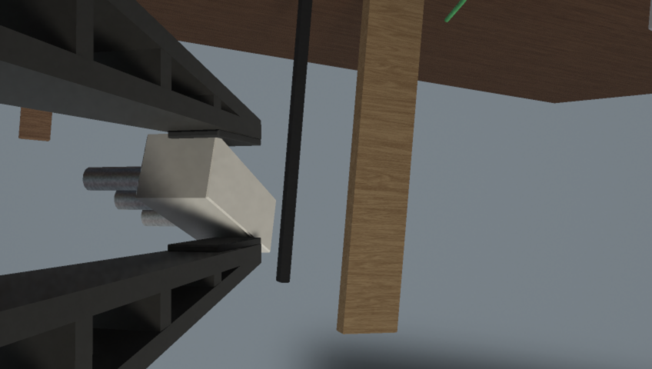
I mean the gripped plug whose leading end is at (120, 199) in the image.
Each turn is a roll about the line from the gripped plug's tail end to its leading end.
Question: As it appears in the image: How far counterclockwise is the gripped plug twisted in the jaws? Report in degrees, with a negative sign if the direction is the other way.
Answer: -20

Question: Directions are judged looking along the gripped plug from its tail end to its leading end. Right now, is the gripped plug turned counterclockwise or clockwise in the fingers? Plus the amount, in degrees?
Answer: 20° clockwise

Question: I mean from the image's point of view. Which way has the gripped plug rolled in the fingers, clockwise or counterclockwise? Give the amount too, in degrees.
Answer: 20° clockwise

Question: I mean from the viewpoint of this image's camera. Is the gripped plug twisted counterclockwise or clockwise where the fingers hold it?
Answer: clockwise
